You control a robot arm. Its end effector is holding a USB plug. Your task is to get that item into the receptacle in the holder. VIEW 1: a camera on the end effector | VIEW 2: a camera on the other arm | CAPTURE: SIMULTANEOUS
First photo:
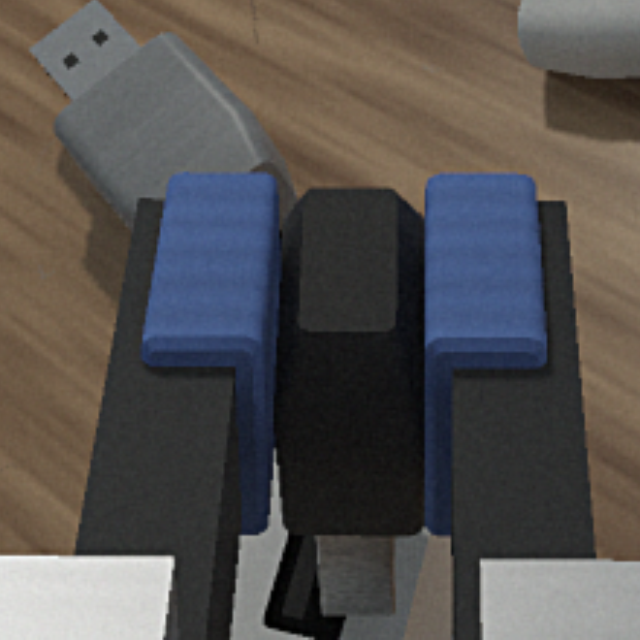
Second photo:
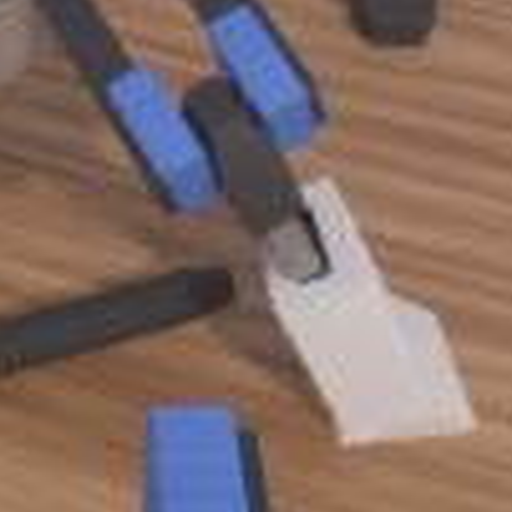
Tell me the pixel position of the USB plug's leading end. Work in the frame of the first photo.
[360, 524]

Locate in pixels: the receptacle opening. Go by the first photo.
[326, 542]

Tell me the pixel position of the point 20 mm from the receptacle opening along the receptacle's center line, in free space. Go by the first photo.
[315, 375]

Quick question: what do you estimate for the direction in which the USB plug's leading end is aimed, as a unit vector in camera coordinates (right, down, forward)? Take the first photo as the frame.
[0.01, 0.70, 0.71]

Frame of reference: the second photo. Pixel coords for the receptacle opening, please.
[305, 245]

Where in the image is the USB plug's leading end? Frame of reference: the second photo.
[288, 249]

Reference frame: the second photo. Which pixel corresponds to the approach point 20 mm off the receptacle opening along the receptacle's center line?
[256, 151]

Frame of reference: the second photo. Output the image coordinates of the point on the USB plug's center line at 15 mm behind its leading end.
[251, 179]

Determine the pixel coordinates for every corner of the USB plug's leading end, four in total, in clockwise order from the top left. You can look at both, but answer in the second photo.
[254, 229], [283, 212], [324, 269], [294, 287]

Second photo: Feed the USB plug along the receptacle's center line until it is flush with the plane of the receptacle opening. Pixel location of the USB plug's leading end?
[292, 255]

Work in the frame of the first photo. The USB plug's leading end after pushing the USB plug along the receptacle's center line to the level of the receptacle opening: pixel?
[360, 536]

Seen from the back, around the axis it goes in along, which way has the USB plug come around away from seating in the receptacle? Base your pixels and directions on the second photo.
Counterclockwise

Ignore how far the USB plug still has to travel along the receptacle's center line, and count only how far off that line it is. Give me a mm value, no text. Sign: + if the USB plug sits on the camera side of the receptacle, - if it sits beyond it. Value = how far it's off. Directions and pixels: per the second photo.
0.6

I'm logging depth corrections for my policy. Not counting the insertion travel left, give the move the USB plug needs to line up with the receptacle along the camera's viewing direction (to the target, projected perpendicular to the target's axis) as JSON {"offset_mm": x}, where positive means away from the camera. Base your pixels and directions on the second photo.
{"offset_mm": 0.6}

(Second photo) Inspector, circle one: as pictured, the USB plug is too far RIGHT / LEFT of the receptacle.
Left

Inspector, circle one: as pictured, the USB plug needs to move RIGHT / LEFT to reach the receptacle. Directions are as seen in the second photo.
Right
